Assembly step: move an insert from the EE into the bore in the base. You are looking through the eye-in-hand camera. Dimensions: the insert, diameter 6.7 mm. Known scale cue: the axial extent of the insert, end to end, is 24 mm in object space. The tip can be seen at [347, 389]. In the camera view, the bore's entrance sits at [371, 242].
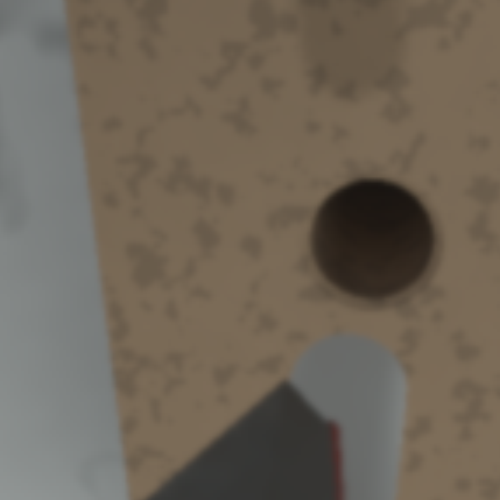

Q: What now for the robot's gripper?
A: It's lined up and straight, so slide it straight in.
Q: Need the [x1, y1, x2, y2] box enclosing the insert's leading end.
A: [289, 334, 406, 442]
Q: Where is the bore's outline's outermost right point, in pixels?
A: [433, 253]
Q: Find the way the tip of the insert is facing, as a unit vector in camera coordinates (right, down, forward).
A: [0.11, -0.52, 0.85]
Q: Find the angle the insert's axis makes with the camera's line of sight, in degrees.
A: 23
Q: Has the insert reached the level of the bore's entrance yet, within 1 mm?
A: no
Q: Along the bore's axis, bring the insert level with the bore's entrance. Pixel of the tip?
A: [373, 240]
